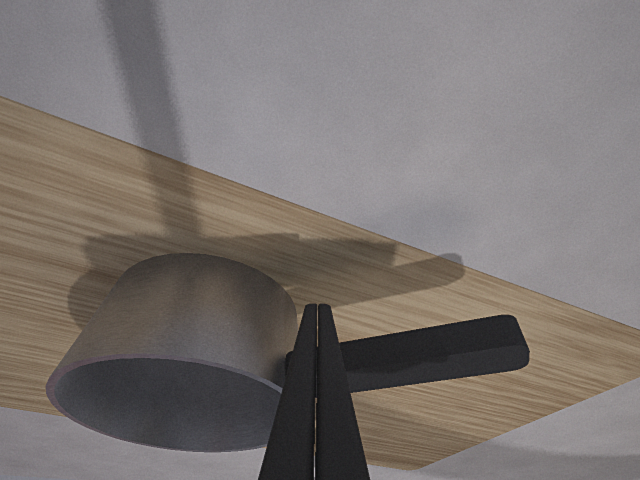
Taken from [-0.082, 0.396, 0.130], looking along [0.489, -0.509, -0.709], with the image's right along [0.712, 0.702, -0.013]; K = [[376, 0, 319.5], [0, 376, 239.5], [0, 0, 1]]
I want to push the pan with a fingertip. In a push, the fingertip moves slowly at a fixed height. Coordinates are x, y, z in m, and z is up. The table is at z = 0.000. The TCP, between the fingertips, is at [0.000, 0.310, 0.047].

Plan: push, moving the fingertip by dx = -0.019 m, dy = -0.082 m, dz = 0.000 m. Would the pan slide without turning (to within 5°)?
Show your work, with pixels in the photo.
The push goes from [317, 306] to [165, 362].
In the photo, it goes mostly left.
The center of mass is at [210, 346]. Projected to the push's height, it's at [200, 387].
The push's line passes above the center of mass.
Pushing left, above the center of mass, turns it counterclockwise.
Answer: No.

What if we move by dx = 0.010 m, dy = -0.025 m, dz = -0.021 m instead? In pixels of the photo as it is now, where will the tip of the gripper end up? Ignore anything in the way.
[295, 301]

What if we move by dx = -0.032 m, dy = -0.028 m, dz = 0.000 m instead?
[204, 301]
